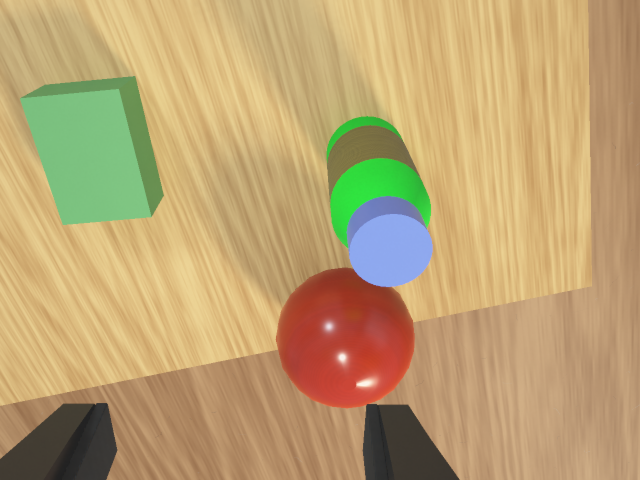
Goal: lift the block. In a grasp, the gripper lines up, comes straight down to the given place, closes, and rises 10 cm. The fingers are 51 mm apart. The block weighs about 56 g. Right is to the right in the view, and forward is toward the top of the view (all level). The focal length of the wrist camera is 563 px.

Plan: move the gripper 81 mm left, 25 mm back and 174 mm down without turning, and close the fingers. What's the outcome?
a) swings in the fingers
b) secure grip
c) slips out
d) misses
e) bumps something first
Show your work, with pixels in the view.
Open fingertips: (65, 197) and (169, 198)
Their height above the table: 4 mm
Way in: clear.
The fingers overlap it by 21 mm from their tips.
Width at the pads: 41 mm
Once gripped, the pads press on it head-on.
Weight: about 56 g
Center of mass: (98, 151), 27 mm horizontally from the middle of where it's gripped
The pads can hold that.
Answer: b

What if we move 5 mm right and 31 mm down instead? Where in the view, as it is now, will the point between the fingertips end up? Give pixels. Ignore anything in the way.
(274, 331)
